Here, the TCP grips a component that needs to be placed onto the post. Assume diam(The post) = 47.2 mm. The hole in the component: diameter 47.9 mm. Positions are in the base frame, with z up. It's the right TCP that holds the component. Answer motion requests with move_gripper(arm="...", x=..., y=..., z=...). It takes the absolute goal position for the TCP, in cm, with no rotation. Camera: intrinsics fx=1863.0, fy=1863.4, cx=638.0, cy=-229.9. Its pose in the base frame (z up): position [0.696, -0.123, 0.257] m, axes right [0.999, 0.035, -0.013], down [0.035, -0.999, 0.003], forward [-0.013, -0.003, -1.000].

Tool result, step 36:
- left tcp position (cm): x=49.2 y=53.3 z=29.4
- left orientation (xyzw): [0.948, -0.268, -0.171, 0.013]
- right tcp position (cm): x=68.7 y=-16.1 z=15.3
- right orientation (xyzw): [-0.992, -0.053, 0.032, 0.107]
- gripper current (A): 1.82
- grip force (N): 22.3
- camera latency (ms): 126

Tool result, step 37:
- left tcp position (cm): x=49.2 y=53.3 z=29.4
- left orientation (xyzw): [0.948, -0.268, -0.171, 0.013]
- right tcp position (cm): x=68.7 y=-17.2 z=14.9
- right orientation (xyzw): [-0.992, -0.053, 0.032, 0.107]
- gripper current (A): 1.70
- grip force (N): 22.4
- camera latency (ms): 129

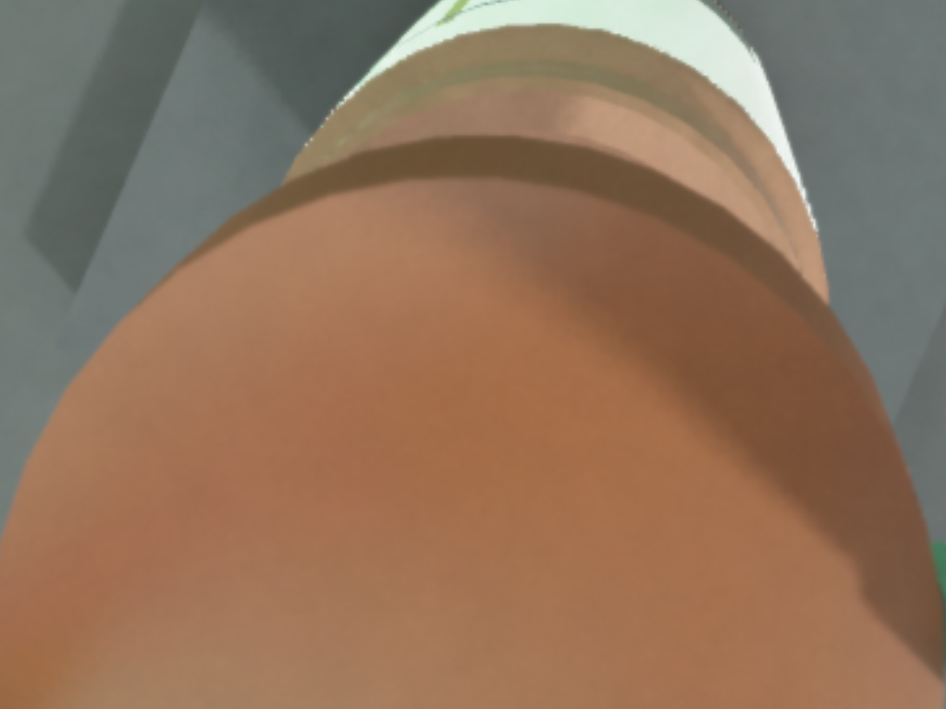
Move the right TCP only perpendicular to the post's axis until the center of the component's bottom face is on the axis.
move_gripper(arm="right", x=68.7, y=-17.2, z=14.9)
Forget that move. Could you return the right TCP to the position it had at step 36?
move_gripper(arm="right", x=68.7, y=-16.1, z=15.3)
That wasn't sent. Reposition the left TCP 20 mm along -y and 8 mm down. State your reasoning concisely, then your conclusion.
Now at x=49.2 y=53.3 z=29.4
Move by x=0.0 y=-2.0 z=-0.8
x: 49.2 + 0.0 = 49.2
y: 53.3 - 2.0 = 51.3
z: 29.4 - 0.8 = 28.6
=> move_gripper(arm="left", x=49.2, y=51.3, z=28.6)
